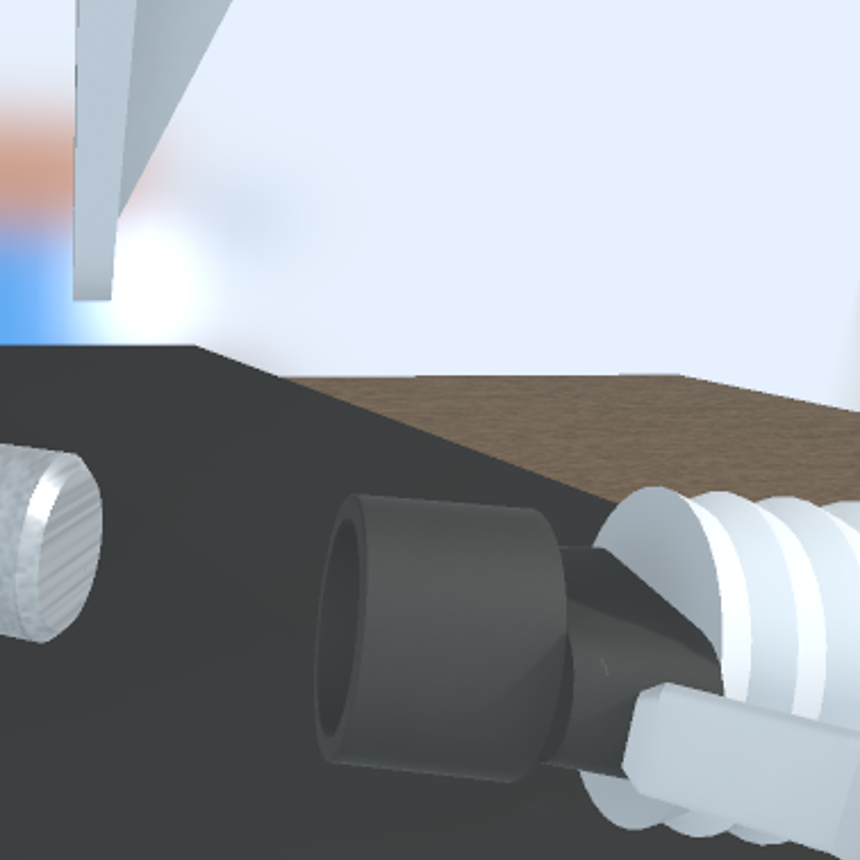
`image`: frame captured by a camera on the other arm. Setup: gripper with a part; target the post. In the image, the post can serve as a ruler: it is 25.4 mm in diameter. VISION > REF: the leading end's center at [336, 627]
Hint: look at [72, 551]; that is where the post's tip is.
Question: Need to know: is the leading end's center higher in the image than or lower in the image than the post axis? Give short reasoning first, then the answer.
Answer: Leading end at [336, 627], post at [72, 551]
Gap along the axis ≈ 34.3 mm
Pushed straight on, it lands at [80, 579]
Its miss has a component of 26.5 px toward the bottom of the picture
Scale that way ≈ 7.46 px/mm
Offset = 26.5 / 7.46 = 3.6 mm
So: lower
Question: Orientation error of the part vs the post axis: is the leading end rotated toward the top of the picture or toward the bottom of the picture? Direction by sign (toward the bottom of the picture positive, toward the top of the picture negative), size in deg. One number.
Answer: 5
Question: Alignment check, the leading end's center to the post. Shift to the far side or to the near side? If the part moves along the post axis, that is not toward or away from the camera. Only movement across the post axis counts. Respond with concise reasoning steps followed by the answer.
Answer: Leading end at [336, 627], post at [72, 551]
Gap along the axis ≈ 34.3 mm
Pushed straight on, it lands at [80, 579]
Its miss has a component of 13.5 px to the far side
Scale that way ≈ 2.65 px/mm
Offset = 13.5 / 2.65 = 5.1 mm
So: near side
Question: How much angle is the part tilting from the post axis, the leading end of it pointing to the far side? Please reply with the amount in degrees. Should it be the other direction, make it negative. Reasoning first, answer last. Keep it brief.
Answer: If it were straight, the part would be seen about 83° from end-on
It's seen about 99° from end-on
Its tail end leans 99 - 83 = 16° to the far side, so its leading end points to the near side
So: -16
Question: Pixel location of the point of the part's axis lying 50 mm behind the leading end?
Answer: [767, 669]
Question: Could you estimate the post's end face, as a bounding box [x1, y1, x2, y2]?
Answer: [37, 470, 102, 630]
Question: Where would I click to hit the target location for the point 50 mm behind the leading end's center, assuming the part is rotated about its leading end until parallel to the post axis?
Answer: [817, 716]
